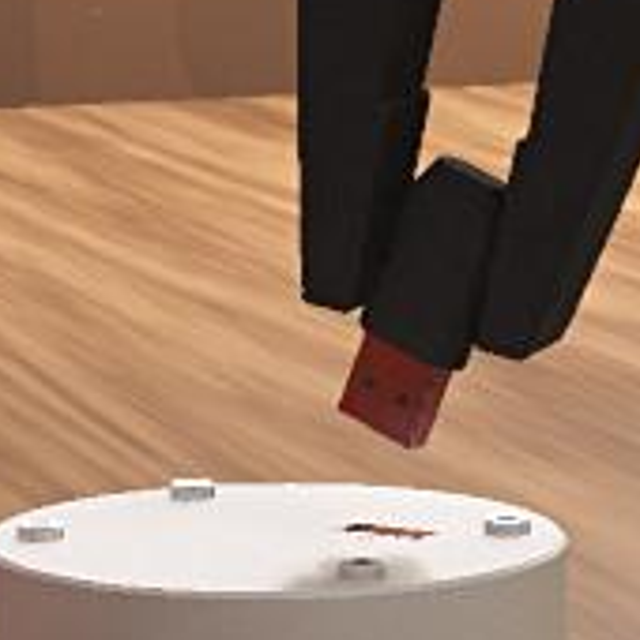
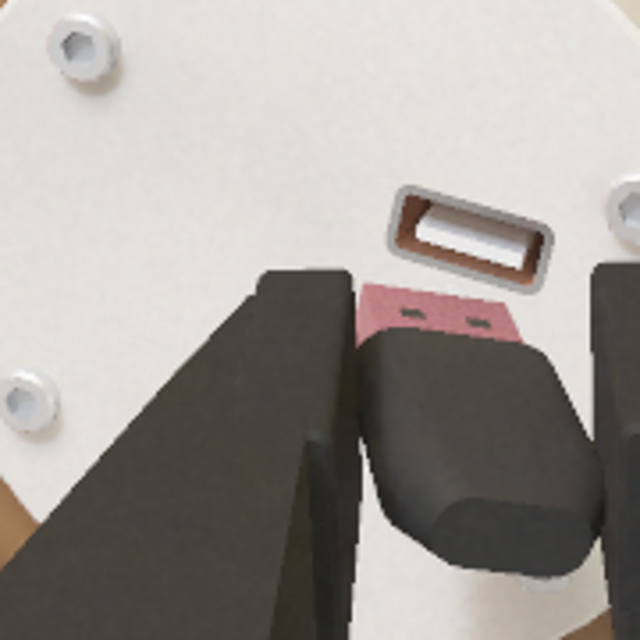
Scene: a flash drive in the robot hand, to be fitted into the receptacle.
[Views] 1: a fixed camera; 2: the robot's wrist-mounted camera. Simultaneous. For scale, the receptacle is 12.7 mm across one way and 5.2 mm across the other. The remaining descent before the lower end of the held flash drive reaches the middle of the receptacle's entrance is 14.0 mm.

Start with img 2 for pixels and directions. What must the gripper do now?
Swing the flash drive's tail end 22 degrees left, pivoting on its tip. Shift the flash drive 1.8 mm up in the image. Then slide it straight in.
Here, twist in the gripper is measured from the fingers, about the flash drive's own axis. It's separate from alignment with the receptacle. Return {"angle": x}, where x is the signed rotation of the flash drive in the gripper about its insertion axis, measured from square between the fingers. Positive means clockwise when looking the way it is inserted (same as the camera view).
{"angle": 14}
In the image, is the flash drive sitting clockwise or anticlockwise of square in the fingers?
clockwise
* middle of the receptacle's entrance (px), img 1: (388, 531)
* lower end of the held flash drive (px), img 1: (380, 428)
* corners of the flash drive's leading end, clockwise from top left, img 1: (335, 410), (353, 407), (425, 447), (407, 450)
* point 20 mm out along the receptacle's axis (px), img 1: (386, 381)
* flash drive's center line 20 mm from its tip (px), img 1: (430, 291)
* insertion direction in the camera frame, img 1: [0.03, 1.00, 0.08]
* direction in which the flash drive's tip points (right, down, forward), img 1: [-0.30, 0.92, 0.25]
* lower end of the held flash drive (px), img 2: (429, 317)
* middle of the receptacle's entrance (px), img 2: (469, 240)
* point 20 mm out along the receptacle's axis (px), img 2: (413, 323)
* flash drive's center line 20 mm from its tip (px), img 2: (469, 423)
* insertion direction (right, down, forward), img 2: [0.20, -0.31, 0.93]
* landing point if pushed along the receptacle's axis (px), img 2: (466, 259)
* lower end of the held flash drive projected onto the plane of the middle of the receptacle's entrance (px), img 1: (382, 533)
